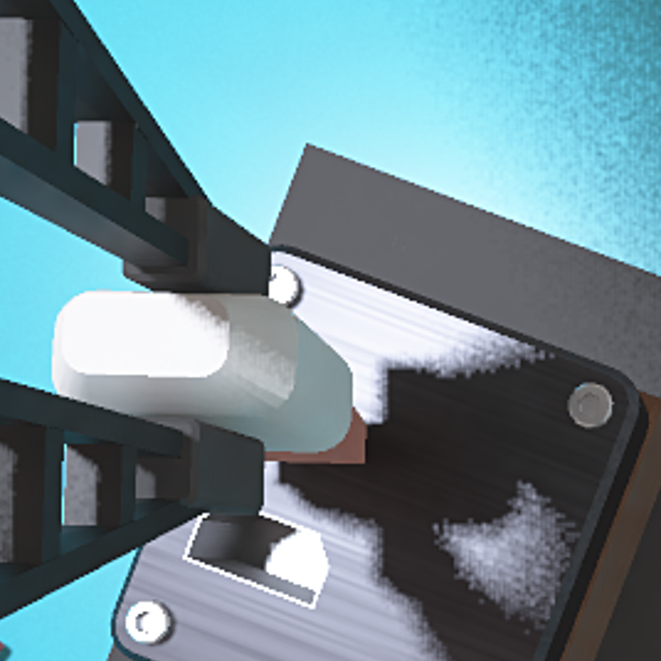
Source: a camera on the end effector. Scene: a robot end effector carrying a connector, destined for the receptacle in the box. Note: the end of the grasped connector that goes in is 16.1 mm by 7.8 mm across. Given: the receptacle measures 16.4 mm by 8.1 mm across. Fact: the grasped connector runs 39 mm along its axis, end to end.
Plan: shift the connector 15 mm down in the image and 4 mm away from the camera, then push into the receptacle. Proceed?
Not yet. Tilt the connector's rear end 5° down in the image, pivoting on its leading end. Twist it 19° clockwise, as seen from its rear end. Then make that move, and slide it straight in.
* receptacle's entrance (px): (261, 550)
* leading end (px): (295, 428)
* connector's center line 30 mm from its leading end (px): (191, 362)
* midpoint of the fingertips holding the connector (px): (232, 378)
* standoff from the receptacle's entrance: 9 mm
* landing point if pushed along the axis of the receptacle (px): (322, 438)
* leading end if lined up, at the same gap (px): (230, 547)
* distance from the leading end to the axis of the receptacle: 15 mm
